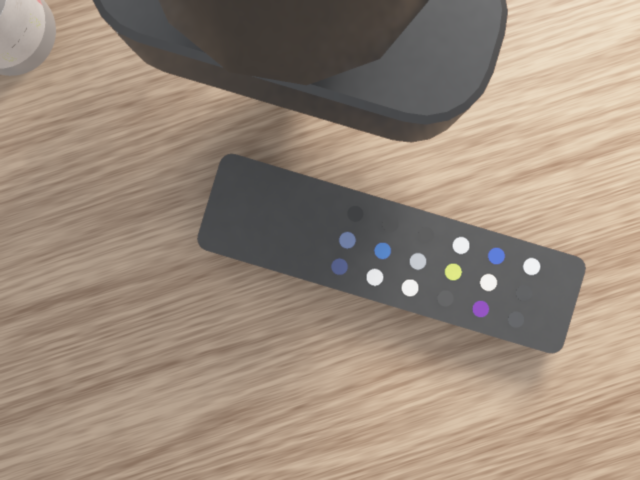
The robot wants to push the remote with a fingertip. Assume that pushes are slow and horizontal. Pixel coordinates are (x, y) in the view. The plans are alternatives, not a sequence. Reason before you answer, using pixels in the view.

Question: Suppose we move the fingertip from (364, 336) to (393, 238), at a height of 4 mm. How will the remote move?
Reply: Center of mass: (389, 253)
The line of the push goes through the center of mass.
That leaves almost no lever to turn it.
Answer: It slides along with almost no turn.

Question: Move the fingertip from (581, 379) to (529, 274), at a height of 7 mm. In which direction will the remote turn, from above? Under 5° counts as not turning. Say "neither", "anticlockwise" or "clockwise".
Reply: Center of mass: (389, 253)
Looking along the push, its line passes 52 mm right of the center of mass.
Pushing on the right turns it counterclockwise.
Answer: anticlockwise

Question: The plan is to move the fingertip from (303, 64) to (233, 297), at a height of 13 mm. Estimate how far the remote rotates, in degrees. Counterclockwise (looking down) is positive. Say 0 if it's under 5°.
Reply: Center of mass: (389, 253)
Looking along the push, its line passes 61 mm right of the center of mass.
Pushing on the right turns it counterclockwise.
Answer: 36

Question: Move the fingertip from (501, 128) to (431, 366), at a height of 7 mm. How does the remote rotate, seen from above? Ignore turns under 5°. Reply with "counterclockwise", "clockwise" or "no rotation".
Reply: Center of mass: (389, 253)
Looking along the push, its line passes 32 mm left of the center of mass.
Pushing on the left turns it clockwise.
Answer: clockwise

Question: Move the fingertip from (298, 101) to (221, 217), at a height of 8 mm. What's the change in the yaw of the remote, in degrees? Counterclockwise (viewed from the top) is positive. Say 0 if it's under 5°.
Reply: Center of mass: (389, 253)
Looking along the push, its line passes 72 mm right of the center of mass.
Pushing on the right turns it counterclockwise.
Answer: 19

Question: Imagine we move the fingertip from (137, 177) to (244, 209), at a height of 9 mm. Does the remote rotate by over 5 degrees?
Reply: Center of mass: (389, 253)
The line of the push goes through the center of mass.
That leaves almost no lever to turn it.
Answer: No.

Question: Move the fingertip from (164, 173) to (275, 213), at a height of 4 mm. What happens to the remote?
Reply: Center of mass: (389, 253)
The line of the push goes through the center of mass.
That leaves almost no lever to turn it.
Answer: It slides along with almost no turn.

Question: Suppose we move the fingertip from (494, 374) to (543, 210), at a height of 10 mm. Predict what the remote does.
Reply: Center of mass: (389, 253)
Looking along the push, its line passes 60 mm right of the center of mass.
Pushing on the right turns it counterclockwise.
Answer: It slides, and turns counterclockwise by about 35° (seen from above).
